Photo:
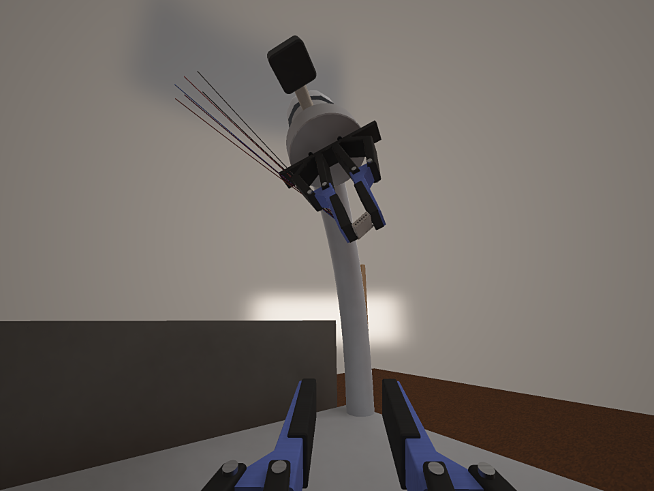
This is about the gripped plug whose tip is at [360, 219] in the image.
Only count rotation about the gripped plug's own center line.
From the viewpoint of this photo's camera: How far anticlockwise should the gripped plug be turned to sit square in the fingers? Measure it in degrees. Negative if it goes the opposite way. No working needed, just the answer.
-19
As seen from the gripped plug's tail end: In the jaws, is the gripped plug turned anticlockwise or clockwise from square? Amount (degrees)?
Clockwise, 19°
